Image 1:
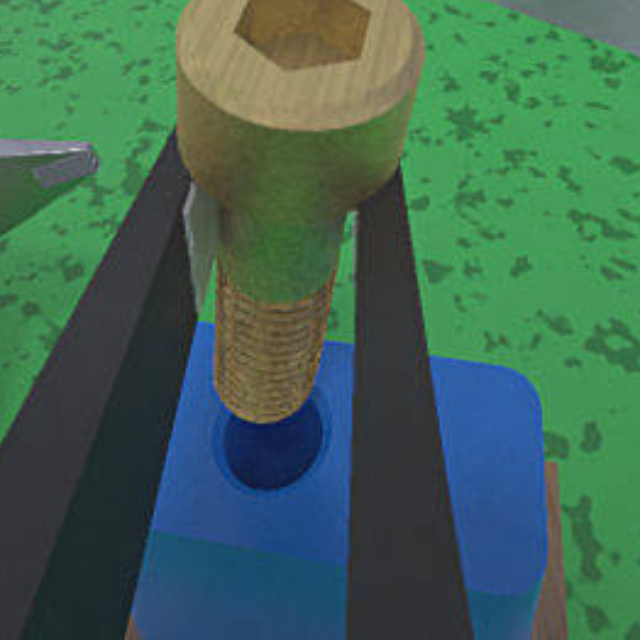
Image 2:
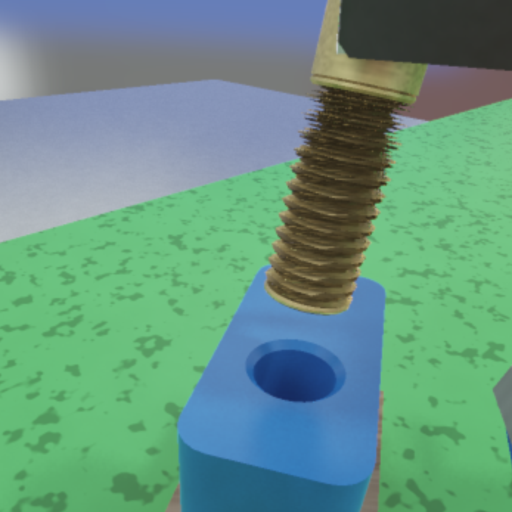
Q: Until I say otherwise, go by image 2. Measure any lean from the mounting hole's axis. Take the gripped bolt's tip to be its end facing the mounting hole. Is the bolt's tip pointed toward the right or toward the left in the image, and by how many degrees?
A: Toward the left, 6°
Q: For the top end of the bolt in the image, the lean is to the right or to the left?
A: right
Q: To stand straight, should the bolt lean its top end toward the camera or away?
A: toward
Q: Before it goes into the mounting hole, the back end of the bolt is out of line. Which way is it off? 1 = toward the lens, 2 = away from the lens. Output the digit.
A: 2
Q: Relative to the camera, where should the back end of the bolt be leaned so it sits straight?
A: Toward the camera
